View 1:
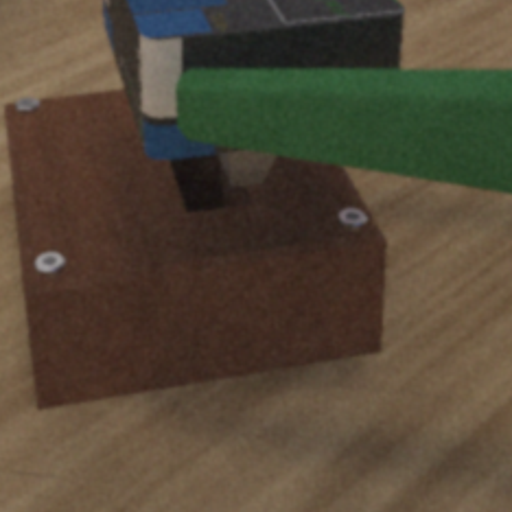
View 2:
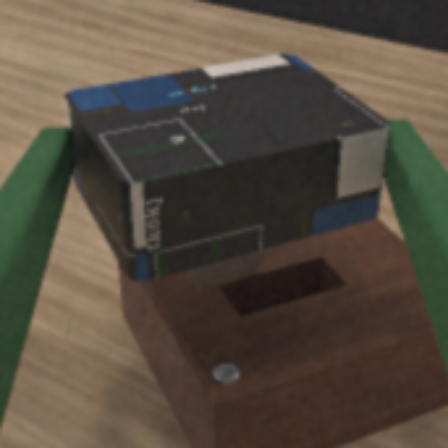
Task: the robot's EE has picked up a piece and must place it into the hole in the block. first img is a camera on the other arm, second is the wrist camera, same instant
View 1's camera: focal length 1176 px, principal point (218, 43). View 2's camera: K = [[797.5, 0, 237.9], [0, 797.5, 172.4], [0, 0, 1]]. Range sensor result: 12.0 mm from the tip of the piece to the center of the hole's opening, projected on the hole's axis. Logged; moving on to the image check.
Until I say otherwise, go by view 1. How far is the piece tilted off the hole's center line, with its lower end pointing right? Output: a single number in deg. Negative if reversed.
-0.9
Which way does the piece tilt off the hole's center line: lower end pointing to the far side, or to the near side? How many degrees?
near side, 0.5°
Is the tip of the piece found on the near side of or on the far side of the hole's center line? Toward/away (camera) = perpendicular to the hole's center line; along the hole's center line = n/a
near side
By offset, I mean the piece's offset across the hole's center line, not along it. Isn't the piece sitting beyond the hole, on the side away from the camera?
No
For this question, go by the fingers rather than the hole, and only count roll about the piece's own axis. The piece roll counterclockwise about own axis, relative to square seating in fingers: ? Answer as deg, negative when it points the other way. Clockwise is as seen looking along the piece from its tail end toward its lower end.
23.8
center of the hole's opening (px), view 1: (205, 168)
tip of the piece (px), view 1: (237, 164)
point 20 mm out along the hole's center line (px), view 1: (202, 87)
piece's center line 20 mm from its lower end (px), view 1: (237, 75)
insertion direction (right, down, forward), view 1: [0.02, 0.89, 0.45]
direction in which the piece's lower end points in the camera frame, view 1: [0.01, 0.90, 0.44]
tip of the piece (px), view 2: (222, 272)
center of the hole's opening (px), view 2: (282, 285)
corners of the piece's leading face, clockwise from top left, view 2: (187, 273), (246, 257), (256, 270), (196, 287)
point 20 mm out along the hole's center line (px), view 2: (284, 220)
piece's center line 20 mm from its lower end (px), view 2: (222, 201)
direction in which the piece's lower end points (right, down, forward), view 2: [-0.01, 0.87, 0.50]
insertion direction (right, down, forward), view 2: [0.00, 0.87, 0.49]
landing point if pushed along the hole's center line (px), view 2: (222, 311)
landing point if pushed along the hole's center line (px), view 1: (238, 214)
